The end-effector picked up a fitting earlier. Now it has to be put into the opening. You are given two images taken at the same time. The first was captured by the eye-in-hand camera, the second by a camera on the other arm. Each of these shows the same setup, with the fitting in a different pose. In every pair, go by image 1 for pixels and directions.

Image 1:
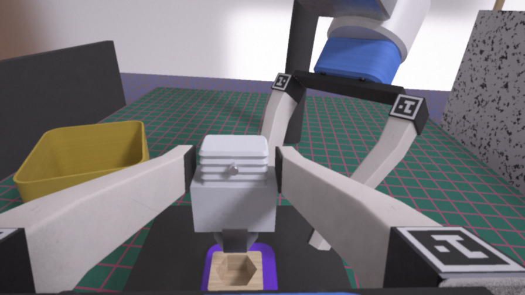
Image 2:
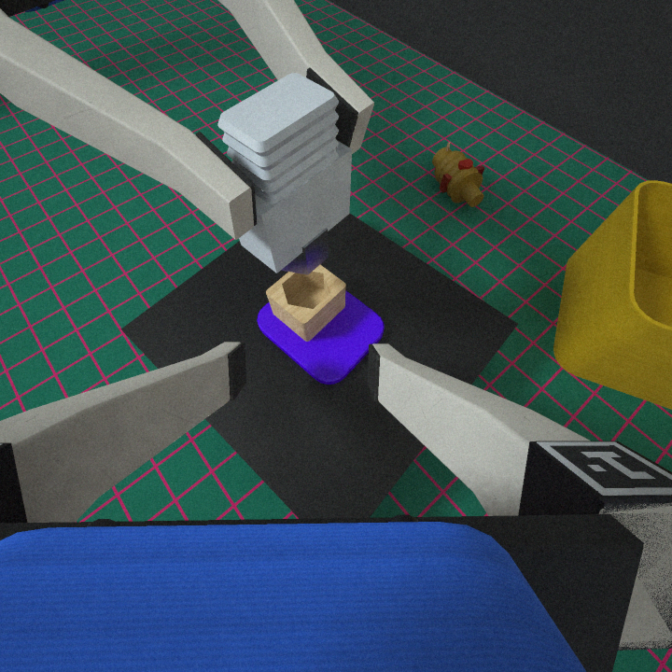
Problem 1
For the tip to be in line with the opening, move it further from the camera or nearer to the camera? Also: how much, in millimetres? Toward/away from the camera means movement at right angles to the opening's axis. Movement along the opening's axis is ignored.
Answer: further, 0.2 mm
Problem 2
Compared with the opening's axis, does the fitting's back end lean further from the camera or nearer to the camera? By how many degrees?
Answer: 0°
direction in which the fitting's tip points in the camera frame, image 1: [-0.03, 0.89, 0.45]

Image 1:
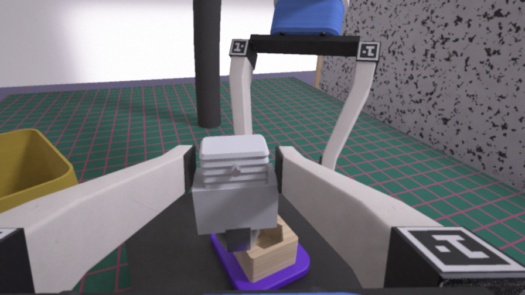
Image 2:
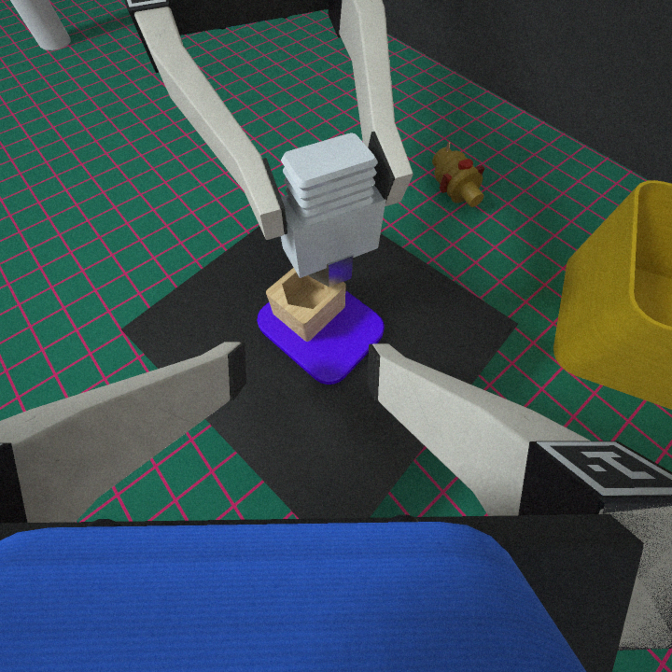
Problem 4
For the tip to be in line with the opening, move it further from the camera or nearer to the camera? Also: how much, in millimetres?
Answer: further, 6.6 mm
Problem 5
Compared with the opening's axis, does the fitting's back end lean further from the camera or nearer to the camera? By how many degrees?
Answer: nearer, 1°
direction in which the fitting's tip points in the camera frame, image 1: [-0.01, 0.87, 0.49]
